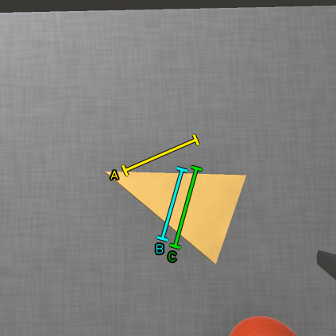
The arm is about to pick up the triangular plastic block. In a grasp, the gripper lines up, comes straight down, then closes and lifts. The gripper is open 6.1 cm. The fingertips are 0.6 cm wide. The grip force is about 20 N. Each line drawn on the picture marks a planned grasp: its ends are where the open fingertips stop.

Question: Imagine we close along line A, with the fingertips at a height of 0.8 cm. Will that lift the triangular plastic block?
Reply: No.
